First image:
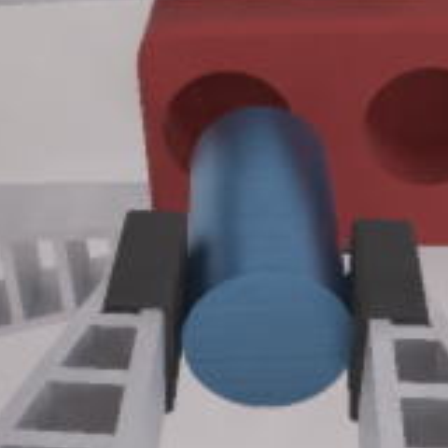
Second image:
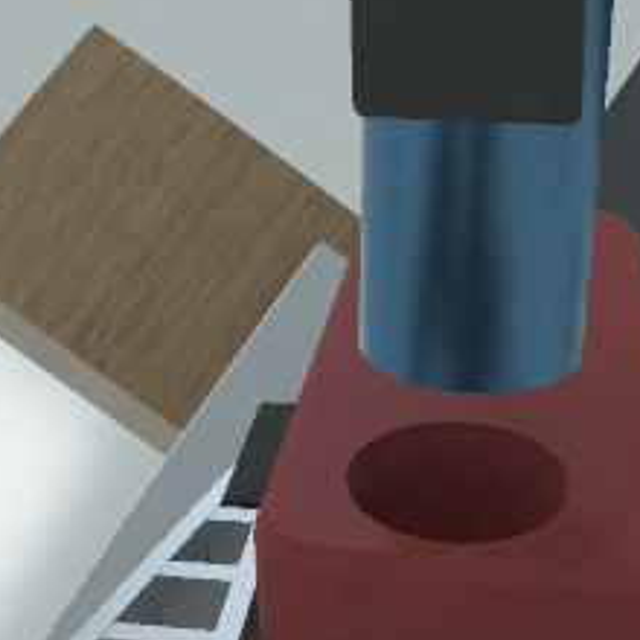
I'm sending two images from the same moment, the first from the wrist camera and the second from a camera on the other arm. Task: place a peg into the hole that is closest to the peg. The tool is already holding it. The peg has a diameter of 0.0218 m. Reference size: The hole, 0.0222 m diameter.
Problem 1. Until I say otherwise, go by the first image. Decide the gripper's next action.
Swing the peg's back end 3° to the left, pivoting on its leading end. Shift the peg 5.5 mm to the left. Then slide it straight in.
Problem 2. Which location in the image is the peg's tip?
[259, 167]
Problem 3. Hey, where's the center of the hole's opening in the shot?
[229, 131]
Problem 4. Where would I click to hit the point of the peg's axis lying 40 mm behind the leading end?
[267, 322]
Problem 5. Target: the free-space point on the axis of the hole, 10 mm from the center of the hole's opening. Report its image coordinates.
[225, 160]
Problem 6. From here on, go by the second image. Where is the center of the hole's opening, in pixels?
[458, 477]
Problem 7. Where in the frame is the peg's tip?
[470, 345]
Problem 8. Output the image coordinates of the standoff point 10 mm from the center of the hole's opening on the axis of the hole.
[462, 388]
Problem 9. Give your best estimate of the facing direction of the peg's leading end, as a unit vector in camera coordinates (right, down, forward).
[-0.04, 0.86, 0.51]
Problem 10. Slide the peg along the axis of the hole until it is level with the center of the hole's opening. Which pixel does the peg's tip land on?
[465, 449]
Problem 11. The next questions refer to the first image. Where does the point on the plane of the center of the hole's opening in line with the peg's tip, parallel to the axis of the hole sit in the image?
[261, 132]
